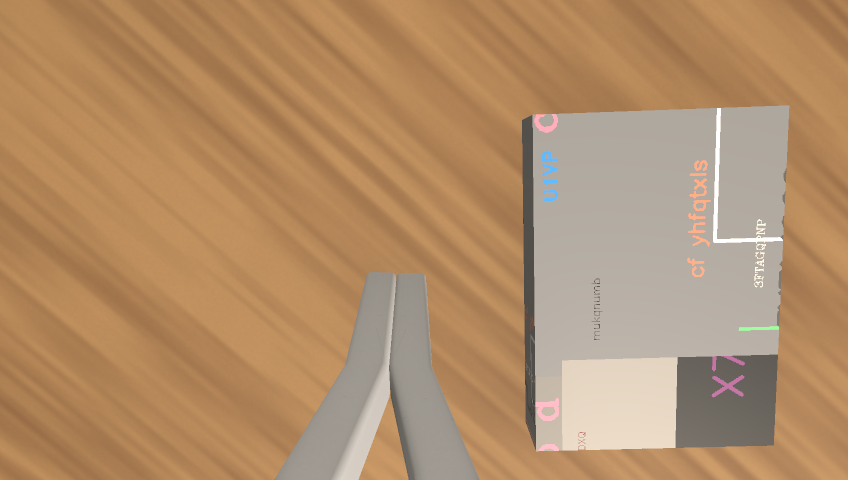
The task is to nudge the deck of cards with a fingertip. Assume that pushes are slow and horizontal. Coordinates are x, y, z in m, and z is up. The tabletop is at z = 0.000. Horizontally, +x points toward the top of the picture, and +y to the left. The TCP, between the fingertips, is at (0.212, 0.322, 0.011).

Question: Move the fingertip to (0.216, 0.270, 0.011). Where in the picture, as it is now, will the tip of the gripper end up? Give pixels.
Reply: (603, 277)

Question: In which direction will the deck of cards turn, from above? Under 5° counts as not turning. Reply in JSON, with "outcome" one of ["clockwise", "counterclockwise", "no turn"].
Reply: {"outcome": "no turn"}

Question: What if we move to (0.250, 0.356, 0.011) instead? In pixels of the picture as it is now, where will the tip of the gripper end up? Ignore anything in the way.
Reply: (259, 141)

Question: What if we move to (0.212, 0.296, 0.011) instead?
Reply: (502, 292)

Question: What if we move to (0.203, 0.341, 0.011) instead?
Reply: (322, 327)

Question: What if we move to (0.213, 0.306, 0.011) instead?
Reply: (462, 289)

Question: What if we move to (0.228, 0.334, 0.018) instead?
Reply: (345, 235)
